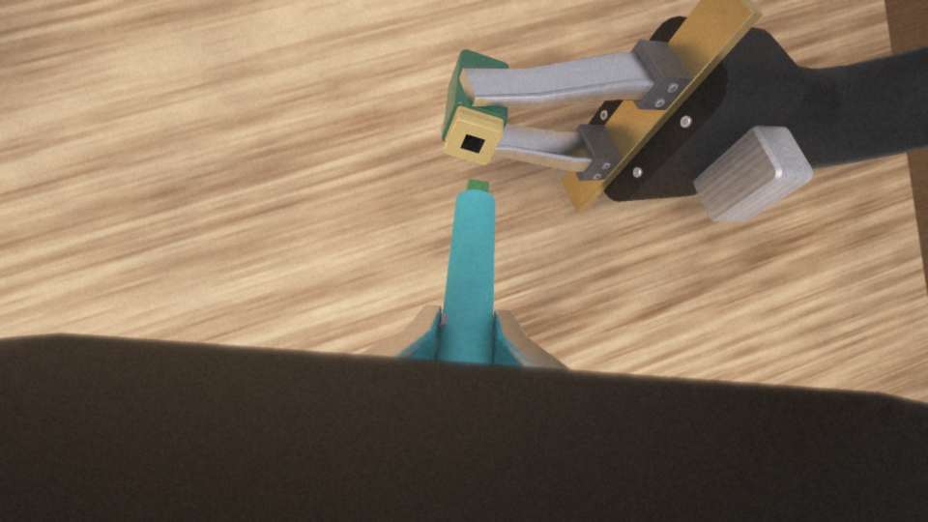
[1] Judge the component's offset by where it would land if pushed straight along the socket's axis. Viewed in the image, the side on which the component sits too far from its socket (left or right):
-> Right
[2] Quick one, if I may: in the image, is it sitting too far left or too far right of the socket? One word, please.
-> right
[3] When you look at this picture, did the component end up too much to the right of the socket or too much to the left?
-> right
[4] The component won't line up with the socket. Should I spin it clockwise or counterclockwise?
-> Spin it 6.7° clockwise.
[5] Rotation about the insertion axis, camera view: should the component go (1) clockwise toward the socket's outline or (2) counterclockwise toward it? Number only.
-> 1
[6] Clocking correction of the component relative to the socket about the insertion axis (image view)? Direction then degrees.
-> CW 6.7 deg
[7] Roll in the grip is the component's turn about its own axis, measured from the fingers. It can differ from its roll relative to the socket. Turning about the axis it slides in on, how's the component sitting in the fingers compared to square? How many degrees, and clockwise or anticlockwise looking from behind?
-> 10.3 degrees clockwise
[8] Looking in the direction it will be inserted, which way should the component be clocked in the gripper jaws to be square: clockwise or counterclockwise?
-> Counterclockwise
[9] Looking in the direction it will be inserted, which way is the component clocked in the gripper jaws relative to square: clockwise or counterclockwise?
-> Clockwise
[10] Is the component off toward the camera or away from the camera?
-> toward the camera
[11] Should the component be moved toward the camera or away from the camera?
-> away from the camera
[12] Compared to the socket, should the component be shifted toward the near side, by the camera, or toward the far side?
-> Toward the far side, 6 mm.
